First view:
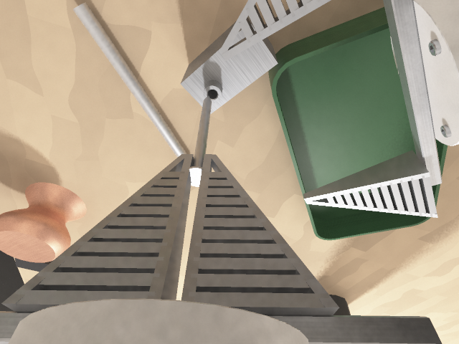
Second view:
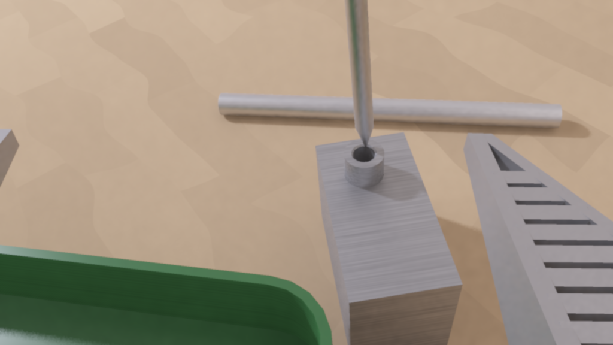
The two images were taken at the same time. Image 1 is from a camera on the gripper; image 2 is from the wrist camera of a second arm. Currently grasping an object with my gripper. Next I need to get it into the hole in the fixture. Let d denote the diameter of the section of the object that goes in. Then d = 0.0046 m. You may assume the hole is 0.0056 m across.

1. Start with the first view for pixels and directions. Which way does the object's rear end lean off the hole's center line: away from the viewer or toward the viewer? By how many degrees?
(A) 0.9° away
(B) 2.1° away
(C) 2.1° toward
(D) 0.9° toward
B

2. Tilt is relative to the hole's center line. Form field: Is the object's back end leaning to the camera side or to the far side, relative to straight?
The back end leans 2.1° to the far side.

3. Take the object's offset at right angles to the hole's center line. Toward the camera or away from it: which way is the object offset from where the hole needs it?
Away

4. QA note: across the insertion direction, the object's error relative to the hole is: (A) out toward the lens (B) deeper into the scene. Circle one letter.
B

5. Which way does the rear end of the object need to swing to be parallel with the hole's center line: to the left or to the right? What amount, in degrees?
2.0° left

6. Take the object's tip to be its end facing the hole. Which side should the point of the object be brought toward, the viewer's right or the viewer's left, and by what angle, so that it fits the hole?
The viewer's right, 2.0°
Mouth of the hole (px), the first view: (212, 94)
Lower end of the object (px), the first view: (208, 95)
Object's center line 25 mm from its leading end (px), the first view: (204, 120)
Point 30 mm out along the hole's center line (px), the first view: (207, 122)
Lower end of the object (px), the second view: (365, 145)
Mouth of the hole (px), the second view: (364, 153)
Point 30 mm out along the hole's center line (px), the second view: (364, 55)
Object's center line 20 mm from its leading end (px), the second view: (361, 84)
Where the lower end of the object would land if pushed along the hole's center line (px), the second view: (365, 146)
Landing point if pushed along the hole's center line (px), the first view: (208, 95)
